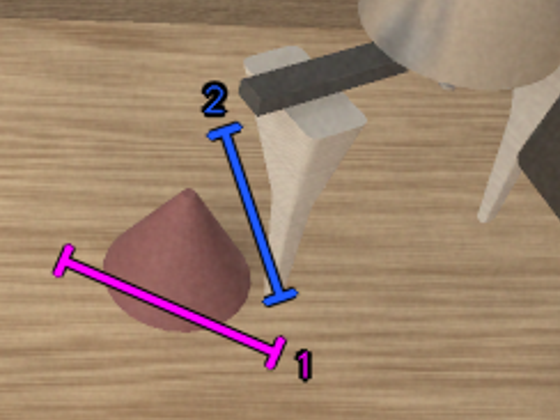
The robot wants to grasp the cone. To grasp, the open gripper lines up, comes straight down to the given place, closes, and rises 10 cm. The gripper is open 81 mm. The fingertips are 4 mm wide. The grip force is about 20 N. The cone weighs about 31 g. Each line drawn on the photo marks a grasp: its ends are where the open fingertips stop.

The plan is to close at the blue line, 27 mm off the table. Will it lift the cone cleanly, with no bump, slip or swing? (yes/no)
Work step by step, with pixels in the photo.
Open fingertips: [224, 131] and [280, 297]
Way in: clear.
Between the pads: nothing. They close 12 mm to the side of it.
Answer: no
